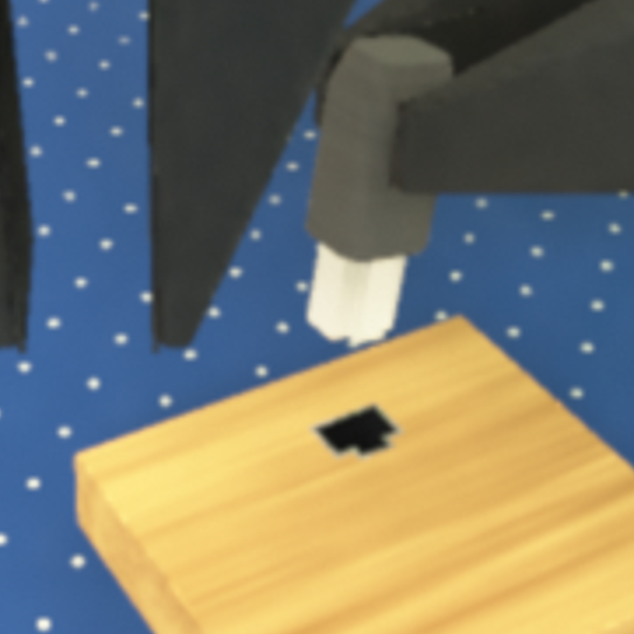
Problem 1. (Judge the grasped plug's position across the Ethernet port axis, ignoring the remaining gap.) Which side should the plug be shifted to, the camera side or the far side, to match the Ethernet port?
The far side, 2.5 mm.
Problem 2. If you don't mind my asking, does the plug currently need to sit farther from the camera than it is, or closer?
farther
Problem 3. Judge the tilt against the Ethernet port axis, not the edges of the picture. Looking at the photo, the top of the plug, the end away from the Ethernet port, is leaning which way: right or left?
right
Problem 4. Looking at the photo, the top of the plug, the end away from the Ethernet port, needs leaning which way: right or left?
left
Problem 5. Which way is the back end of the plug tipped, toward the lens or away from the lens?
Away from the lens
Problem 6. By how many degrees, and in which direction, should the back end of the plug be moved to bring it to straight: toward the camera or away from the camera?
10.4°, toward the camera
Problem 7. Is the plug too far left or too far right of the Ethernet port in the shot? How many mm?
Left, 3.0 mm
